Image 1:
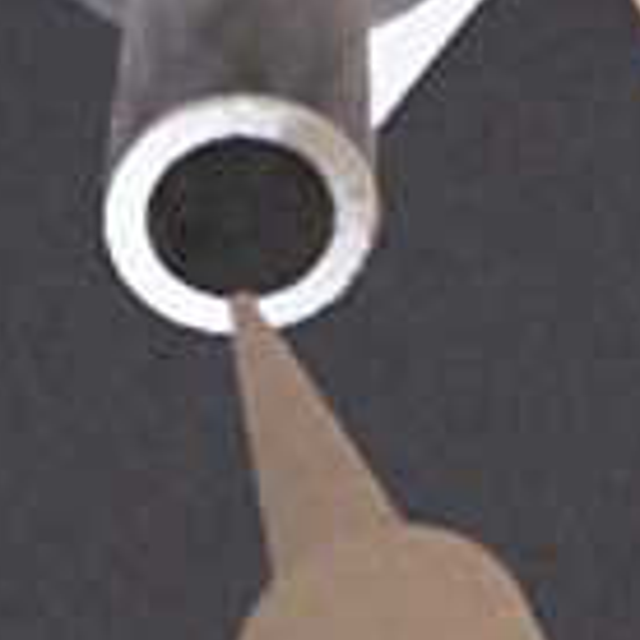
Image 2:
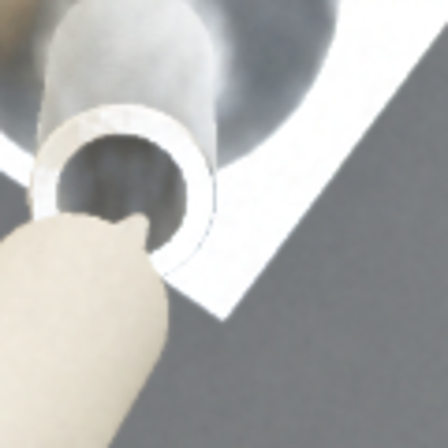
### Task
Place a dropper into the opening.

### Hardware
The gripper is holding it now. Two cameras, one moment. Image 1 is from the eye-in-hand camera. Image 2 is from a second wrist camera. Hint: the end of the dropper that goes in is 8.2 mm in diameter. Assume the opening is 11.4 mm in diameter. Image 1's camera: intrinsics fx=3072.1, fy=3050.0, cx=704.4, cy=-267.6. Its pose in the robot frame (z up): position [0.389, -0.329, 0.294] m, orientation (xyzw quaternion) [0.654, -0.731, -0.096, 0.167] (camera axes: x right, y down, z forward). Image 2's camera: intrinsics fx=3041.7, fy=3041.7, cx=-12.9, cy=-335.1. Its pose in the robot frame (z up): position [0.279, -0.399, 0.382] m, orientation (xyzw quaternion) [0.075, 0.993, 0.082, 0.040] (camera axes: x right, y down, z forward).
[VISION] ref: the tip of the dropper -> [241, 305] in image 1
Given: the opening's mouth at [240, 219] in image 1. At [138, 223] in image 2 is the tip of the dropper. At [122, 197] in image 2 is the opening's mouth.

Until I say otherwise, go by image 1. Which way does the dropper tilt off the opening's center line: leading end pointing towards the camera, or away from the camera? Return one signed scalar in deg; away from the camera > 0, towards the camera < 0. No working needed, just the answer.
+7
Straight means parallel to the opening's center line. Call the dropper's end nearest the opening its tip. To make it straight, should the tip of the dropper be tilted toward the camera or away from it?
The tip should be tilted 7° toward the camera.
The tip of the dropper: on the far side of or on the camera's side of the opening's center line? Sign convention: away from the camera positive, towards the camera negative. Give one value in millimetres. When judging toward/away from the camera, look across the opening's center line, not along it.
+1.5
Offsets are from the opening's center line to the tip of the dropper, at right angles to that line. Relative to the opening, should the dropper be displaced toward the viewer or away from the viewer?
Toward the viewer
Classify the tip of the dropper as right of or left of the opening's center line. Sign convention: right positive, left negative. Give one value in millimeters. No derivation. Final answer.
+0.3
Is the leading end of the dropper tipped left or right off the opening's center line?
Left
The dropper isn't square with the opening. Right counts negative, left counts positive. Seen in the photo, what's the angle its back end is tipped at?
-11°
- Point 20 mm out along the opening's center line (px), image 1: [232, 409]
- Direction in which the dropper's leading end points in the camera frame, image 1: [-0.31, -0.25, 0.92]
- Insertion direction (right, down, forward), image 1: [-0.12, -0.36, 0.93]
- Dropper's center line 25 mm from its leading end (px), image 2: [97, 277]
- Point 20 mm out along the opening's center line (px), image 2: [116, 283]
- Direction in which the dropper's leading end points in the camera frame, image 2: [0.17, 0.02, 0.98]
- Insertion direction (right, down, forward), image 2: [0.07, -0.17, 0.98]
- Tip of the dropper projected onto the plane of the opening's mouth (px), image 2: [140, 194]
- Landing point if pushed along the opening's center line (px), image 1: [244, 241]
